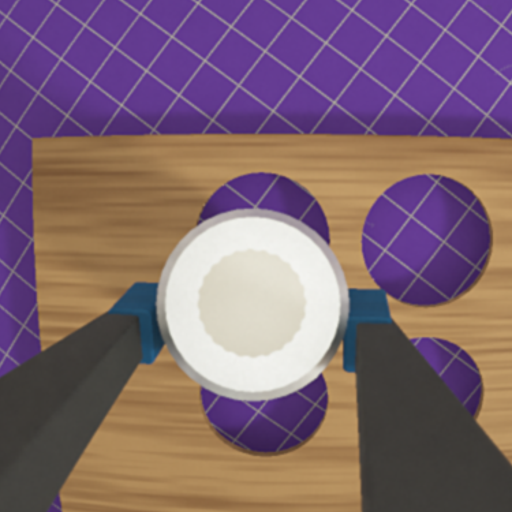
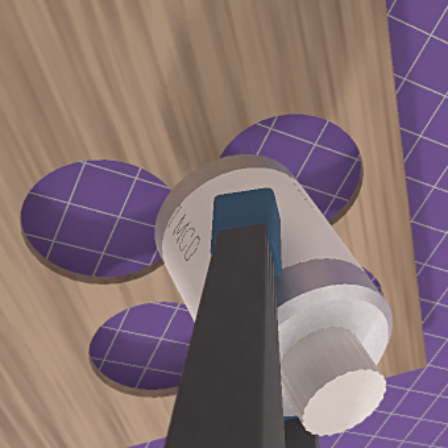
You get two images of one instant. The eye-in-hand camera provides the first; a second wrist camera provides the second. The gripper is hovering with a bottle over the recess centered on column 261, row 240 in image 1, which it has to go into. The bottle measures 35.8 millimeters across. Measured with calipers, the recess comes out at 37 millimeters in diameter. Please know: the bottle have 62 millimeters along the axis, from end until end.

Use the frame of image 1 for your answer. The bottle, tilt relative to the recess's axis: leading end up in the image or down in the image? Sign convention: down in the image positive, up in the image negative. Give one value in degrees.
13.4

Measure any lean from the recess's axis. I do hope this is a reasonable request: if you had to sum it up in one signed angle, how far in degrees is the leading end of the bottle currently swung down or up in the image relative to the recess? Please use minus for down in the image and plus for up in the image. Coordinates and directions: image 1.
-13.4°
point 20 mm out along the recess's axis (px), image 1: (255, 250)

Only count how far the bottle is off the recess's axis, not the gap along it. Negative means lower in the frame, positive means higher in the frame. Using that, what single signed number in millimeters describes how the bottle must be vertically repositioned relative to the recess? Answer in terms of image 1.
+16.3 mm

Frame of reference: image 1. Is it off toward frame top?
No
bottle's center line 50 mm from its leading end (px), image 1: (252, 304)
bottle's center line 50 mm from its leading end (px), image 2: (318, 361)

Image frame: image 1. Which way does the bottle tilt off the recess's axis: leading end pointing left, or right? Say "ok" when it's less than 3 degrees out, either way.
left

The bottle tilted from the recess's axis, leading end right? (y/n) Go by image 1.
no
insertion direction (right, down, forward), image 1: [-0.02, -0.10, 1.00]
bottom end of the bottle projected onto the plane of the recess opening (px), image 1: (257, 299)
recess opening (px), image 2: (290, 181)
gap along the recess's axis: 9.3 mm
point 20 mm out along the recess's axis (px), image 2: (304, 230)
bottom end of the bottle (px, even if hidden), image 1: (254, 307)
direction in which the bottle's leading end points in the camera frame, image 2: [-0.48, -0.64, 0.60]
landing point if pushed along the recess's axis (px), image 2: (223, 192)
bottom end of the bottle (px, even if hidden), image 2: (227, 215)
